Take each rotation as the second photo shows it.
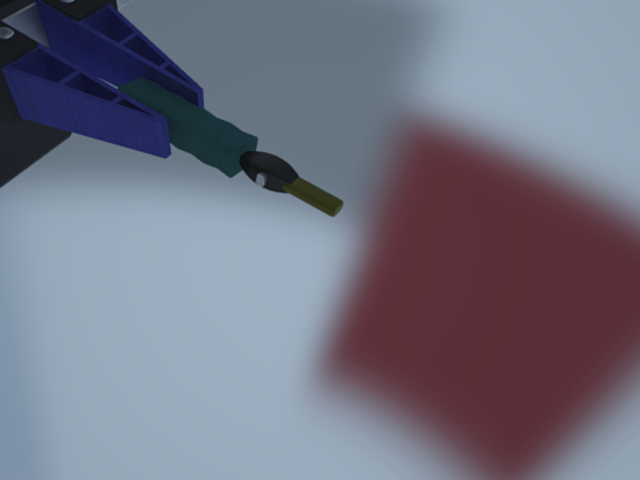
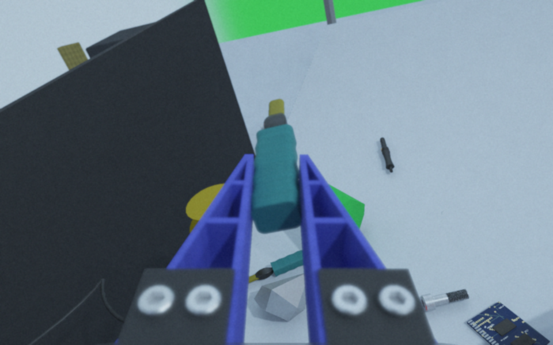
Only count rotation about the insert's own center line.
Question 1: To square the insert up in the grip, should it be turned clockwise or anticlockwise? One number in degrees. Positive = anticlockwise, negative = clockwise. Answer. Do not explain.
-14

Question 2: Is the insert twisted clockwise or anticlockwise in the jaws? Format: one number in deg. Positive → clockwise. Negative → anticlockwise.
-14
